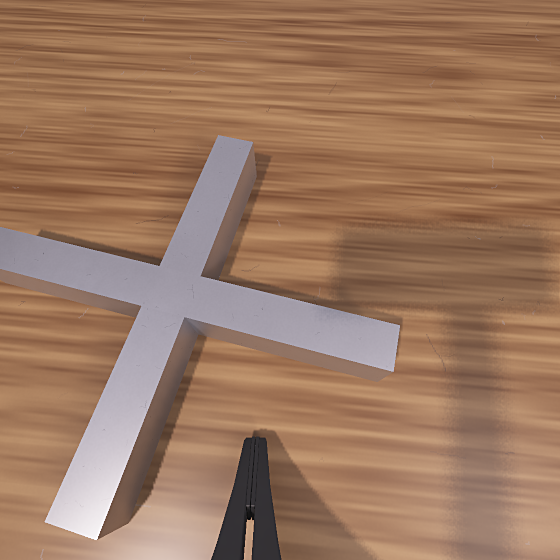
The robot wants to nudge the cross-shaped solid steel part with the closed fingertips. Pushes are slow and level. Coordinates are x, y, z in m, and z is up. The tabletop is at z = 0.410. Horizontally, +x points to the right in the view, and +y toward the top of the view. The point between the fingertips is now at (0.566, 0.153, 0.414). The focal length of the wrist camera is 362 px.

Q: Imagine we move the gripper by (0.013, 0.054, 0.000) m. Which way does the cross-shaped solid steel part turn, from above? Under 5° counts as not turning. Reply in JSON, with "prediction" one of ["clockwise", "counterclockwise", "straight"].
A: {"prediction": "counterclockwise"}

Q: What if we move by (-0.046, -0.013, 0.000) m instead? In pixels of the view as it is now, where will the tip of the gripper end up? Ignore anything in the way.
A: (118, 486)

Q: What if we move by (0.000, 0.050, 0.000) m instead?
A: (258, 307)

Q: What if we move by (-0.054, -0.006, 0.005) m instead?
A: (90, 463)

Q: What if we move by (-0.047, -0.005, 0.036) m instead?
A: (60, 466)

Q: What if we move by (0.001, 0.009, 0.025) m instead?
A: (253, 409)

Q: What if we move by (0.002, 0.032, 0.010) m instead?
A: (260, 344)
